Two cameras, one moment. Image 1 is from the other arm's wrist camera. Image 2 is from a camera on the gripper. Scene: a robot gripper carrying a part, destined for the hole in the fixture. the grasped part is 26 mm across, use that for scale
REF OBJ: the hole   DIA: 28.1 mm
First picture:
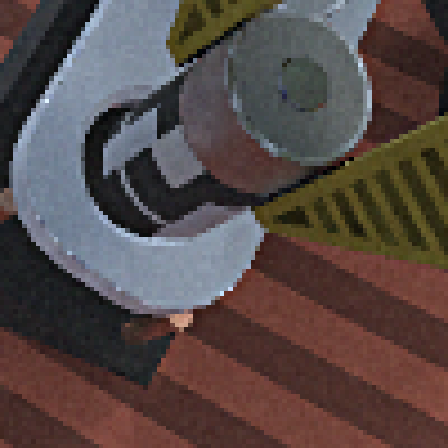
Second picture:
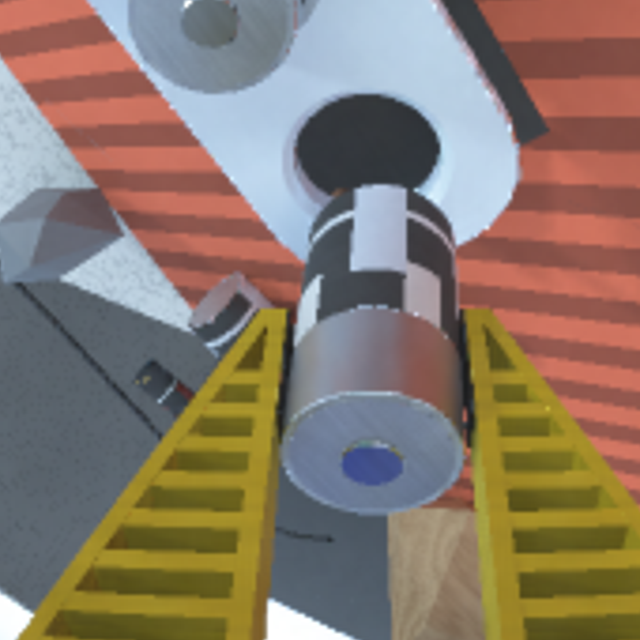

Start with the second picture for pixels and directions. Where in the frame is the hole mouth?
(367,165)

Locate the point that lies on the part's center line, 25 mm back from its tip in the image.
(377,339)

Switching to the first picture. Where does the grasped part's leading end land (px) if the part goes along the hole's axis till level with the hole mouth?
(131,191)

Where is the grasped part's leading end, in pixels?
(168,171)

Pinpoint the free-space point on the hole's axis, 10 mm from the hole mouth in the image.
(176,152)

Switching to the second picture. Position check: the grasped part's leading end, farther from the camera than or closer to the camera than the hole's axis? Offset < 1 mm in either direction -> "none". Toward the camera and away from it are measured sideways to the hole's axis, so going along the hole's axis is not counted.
Farther

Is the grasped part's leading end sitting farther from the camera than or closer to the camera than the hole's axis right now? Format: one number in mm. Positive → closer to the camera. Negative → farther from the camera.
-7

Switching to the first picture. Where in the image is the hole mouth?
(153,165)

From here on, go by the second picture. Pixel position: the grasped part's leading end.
(382,245)

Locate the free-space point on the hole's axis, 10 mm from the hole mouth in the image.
(367,194)

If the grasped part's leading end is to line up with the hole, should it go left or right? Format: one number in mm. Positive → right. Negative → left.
-3

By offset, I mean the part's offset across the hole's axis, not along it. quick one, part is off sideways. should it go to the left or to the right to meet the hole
to the left

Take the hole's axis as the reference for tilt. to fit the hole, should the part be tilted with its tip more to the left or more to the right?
left

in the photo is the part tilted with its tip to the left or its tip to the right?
right

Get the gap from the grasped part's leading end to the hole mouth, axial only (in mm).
16

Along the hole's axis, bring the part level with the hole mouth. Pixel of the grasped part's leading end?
(381,196)
